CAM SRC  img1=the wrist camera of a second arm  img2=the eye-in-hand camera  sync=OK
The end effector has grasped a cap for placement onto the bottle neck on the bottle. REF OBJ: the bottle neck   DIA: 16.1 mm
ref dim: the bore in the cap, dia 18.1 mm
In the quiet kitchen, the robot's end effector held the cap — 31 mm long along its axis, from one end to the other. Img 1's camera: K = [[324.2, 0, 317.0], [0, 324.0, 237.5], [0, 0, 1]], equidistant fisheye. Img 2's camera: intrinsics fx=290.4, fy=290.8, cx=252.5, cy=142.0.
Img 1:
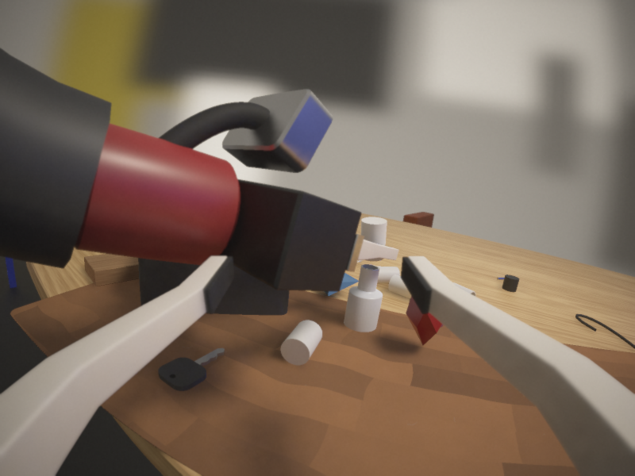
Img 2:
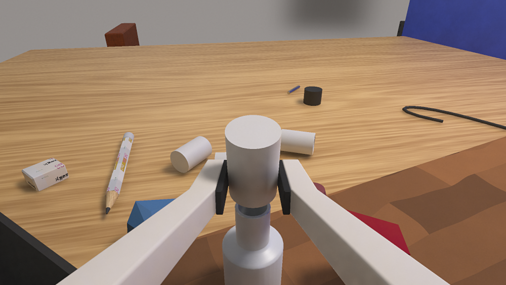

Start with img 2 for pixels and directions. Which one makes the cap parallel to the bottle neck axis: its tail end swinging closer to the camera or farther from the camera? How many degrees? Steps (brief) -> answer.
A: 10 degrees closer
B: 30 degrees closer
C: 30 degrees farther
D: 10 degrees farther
Leading end at x=252, y=189
30 mm back along its center line: x=253, y=133
If it were straight, that would be at x=252, y=126
The difference has a component of 6.3 px closer to the camera
At about 1.18 px/mm, that's 6.3 / 1.18 = 5.3 mm
Its tail end leans asin(5.3 / 30) = 10° that way, so its leading end points farther from the camera
So: D

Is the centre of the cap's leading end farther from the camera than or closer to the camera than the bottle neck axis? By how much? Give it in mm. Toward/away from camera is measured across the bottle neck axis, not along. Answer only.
0.0 mm

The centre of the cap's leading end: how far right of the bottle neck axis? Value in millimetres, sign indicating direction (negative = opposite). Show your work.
Leading end at x=252, y=189, bottle neck at x=252, y=205
Gap along the axis ≈ 9.2 mm
Pushed straight on, it lands at x=252, y=205
Its miss has a component of 0.2 px right
Scale that way ≈ 2.24 px/mm
Offset = 0.2 / 2.24 = 0.1 mm
So: +0.1
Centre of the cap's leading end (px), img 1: x=372, y=256
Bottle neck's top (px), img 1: x=370, y=267
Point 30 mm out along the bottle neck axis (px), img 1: x=376, y=232
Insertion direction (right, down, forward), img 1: [-0.12, 0.97, 0.21]
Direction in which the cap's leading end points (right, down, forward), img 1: [0.01, 0.94, 0.34]
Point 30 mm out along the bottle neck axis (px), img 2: x=252, y=147
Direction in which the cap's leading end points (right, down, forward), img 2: [0.00, 0.78, 0.63]
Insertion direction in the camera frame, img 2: [0.00, 0.88, 0.48]
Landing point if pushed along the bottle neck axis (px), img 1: x=370, y=267

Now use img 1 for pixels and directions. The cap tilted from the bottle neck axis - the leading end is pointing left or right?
Right

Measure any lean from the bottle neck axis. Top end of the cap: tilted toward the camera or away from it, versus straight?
Toward
